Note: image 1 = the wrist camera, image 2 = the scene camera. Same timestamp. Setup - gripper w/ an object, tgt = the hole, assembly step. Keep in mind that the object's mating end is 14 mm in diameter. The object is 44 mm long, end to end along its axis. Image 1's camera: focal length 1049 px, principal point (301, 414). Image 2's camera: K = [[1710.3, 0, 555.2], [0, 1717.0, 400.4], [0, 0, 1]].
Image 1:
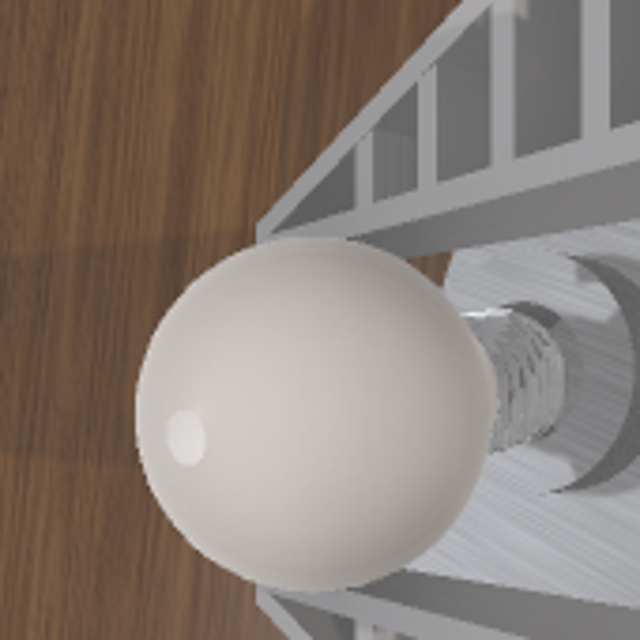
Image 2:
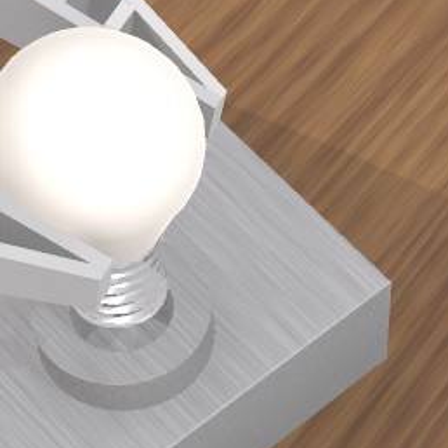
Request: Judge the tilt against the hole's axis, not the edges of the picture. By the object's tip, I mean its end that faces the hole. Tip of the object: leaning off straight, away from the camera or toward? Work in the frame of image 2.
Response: Toward
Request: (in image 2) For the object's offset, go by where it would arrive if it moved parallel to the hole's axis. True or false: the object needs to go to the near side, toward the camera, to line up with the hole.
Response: True
